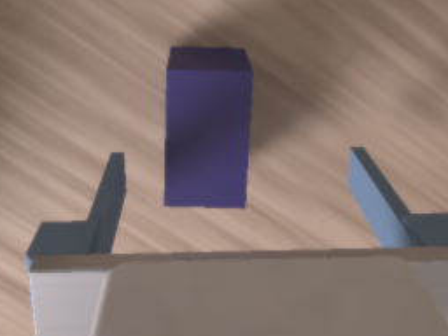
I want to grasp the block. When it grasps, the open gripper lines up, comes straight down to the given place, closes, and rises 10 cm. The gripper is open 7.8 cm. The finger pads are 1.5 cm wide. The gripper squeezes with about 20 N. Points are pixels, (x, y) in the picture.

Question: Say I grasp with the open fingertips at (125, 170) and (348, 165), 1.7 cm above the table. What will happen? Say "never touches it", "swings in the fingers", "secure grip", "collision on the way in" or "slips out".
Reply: secure grip
